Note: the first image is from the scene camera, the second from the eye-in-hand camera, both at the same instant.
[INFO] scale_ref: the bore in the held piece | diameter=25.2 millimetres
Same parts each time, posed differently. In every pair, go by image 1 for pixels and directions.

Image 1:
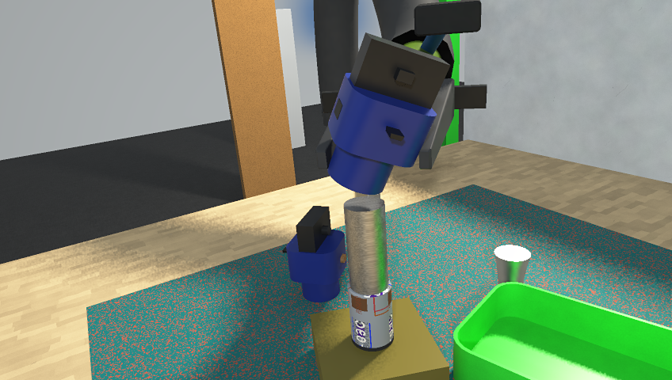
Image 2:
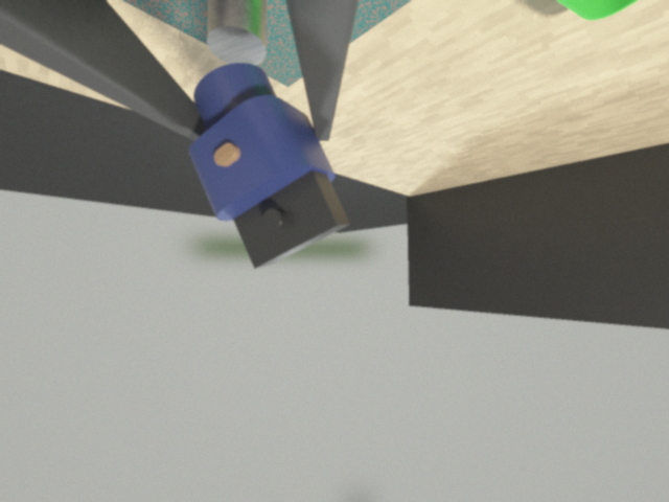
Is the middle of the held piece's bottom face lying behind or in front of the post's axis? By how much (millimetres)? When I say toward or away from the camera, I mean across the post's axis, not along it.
4 mm in front
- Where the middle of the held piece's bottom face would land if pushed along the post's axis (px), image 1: [357, 206]
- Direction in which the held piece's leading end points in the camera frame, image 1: [-0.32, 0.84, 0.43]

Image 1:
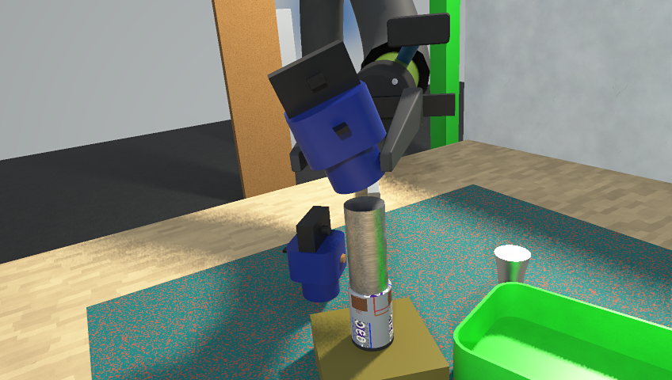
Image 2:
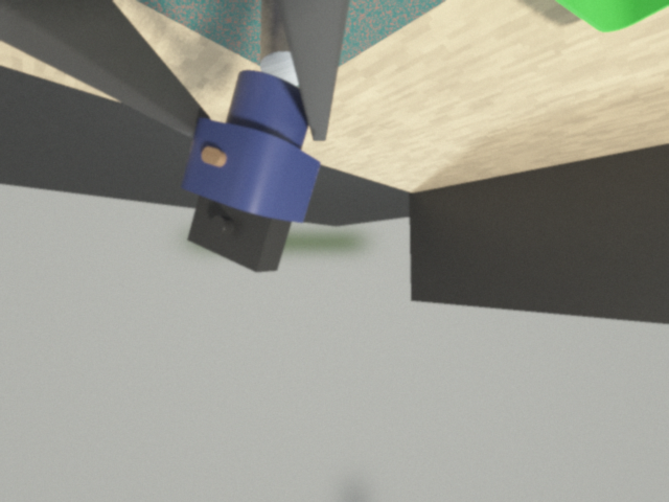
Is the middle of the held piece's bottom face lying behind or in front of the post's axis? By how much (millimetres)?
7 mm behind
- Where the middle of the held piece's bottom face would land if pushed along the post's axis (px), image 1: [361, 199]
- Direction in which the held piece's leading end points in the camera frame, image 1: [0.41, 0.82, 0.40]

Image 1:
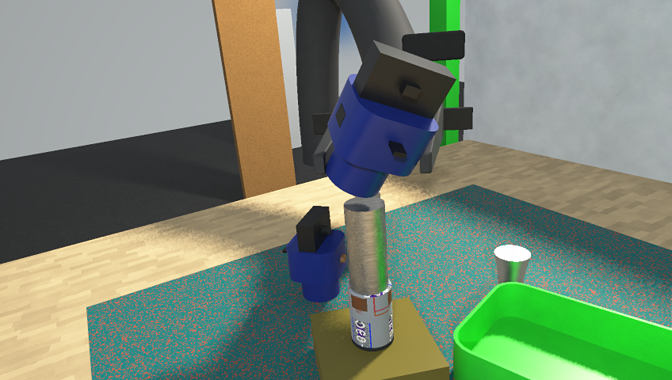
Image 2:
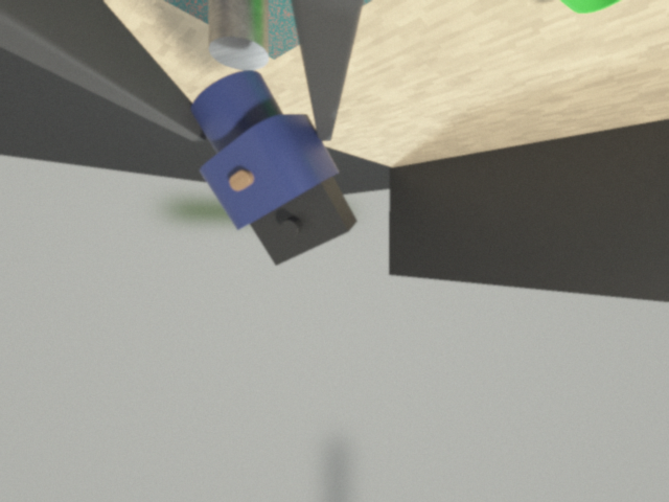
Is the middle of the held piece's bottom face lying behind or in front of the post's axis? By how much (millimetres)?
0 mm
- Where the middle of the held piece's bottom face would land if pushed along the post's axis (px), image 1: [354, 204]
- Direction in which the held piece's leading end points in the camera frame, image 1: [-0.38, 0.74, 0.55]
